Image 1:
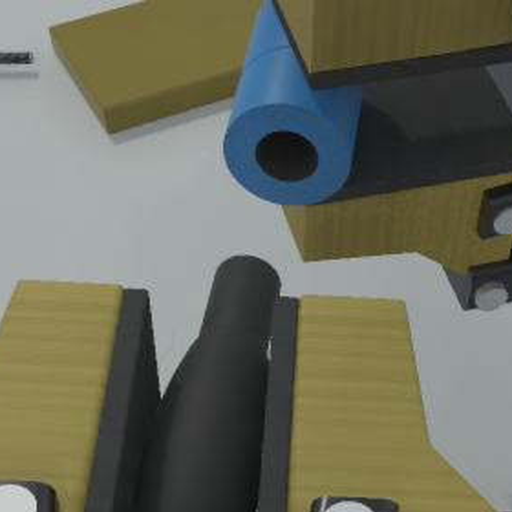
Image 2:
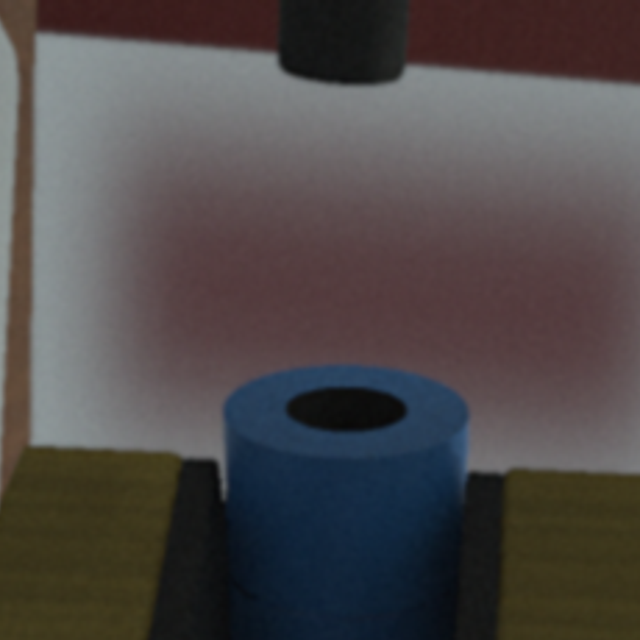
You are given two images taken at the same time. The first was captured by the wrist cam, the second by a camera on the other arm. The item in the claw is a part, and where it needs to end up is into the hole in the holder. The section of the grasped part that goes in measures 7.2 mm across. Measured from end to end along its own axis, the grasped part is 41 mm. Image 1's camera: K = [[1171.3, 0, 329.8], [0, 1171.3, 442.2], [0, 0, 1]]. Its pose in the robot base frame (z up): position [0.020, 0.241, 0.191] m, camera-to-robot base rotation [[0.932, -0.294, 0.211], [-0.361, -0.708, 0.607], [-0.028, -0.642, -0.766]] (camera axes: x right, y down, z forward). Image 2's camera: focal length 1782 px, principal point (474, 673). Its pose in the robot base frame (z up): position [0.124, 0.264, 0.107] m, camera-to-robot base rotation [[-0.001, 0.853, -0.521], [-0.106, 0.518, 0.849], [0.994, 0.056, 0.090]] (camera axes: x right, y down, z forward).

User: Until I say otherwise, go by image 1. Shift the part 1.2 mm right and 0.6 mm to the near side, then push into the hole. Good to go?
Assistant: Not yet. Tilt the part's rear end 3° to the far side, pivoting on its tip. Then make that move, and push it straight in.
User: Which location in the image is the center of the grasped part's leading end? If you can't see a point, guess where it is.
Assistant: (248, 279)
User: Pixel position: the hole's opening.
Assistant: (286, 156)
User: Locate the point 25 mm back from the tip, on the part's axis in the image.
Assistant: (205, 461)
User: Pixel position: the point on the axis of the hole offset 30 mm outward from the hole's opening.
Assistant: (244, 350)
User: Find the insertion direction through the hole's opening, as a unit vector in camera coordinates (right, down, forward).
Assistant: [0.12, -0.80, 0.59]
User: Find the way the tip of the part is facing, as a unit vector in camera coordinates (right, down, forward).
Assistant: [0.12, -0.77, 0.63]
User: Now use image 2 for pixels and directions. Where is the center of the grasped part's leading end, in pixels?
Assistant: (341, 71)
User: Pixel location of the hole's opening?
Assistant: (346, 408)
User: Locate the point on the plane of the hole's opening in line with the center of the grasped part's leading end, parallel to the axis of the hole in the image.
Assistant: (341, 400)
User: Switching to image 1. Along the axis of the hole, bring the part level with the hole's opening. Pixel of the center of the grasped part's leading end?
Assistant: (275, 158)
